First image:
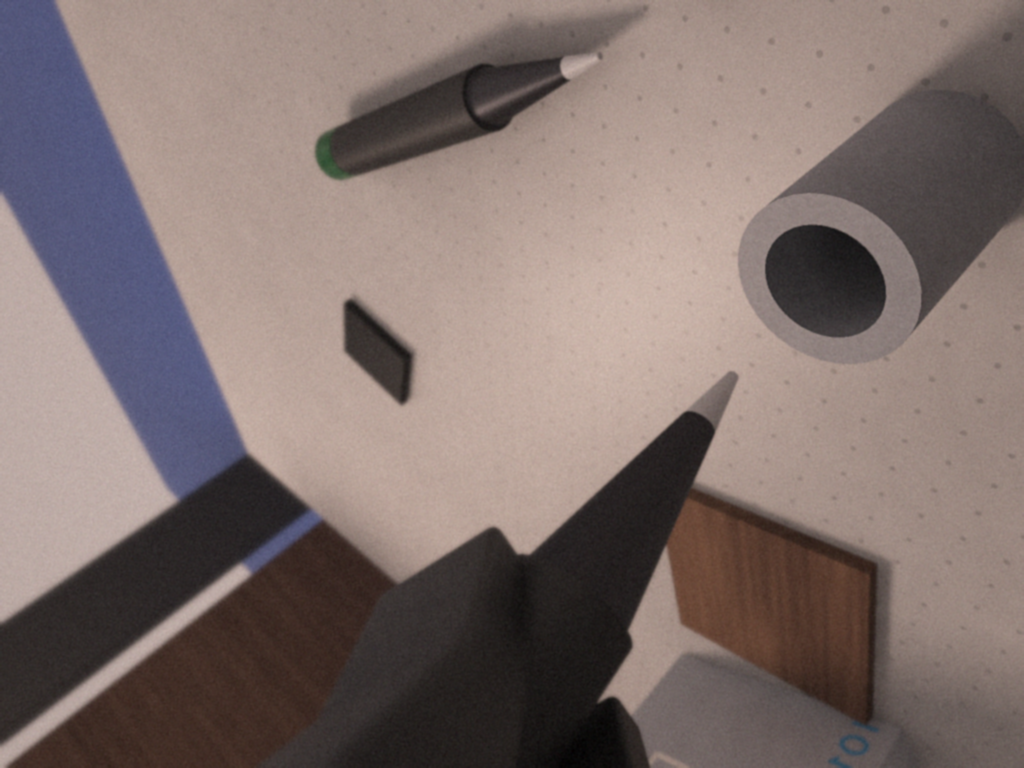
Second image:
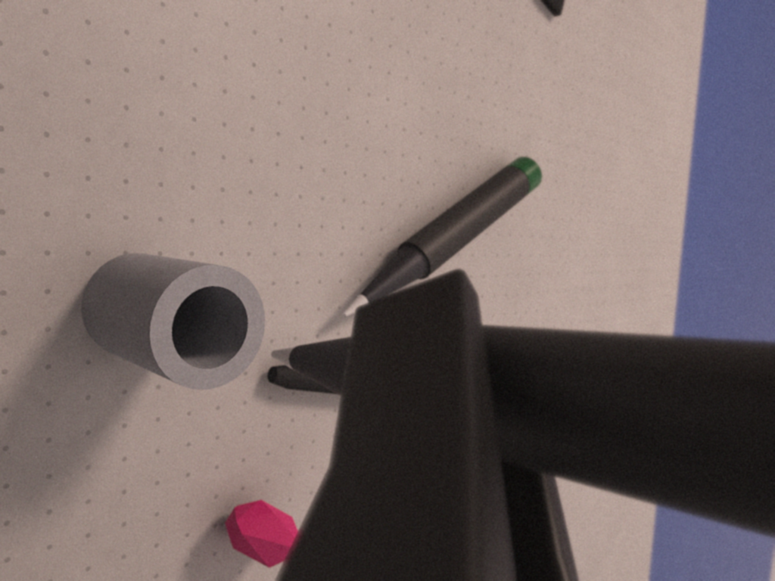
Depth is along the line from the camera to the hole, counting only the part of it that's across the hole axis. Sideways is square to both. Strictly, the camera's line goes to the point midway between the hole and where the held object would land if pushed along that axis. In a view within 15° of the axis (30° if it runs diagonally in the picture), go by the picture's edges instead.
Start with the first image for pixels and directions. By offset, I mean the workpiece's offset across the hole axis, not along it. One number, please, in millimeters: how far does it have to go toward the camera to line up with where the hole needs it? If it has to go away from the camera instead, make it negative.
-1.4 mm
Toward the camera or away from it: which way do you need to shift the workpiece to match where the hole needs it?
Away
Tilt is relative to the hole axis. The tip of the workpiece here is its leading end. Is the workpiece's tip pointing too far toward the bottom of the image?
No
